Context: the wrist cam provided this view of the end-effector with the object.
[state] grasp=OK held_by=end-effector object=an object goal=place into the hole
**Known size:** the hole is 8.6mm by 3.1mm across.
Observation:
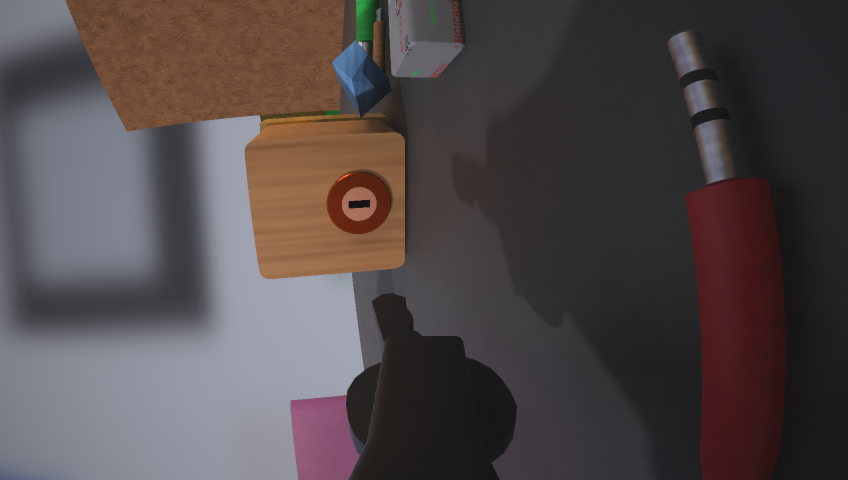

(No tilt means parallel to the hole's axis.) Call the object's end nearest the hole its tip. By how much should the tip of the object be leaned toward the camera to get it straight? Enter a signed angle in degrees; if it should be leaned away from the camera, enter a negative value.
3.7°
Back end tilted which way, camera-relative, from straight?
Toward the camera.
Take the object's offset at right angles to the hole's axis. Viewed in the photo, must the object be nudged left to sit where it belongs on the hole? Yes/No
No
